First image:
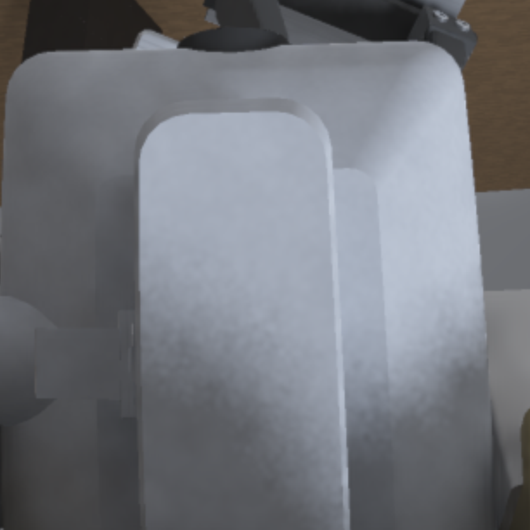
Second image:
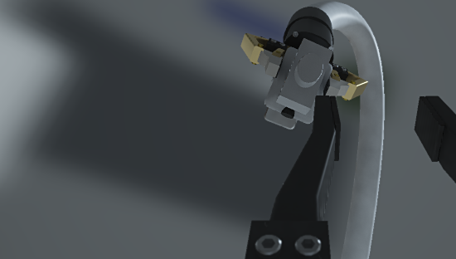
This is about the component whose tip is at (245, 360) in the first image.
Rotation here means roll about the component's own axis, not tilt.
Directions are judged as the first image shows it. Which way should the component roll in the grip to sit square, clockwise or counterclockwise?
Clockwise
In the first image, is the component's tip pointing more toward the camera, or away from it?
Away
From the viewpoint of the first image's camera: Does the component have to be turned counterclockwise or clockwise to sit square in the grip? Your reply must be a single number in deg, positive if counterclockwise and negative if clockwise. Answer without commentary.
-3
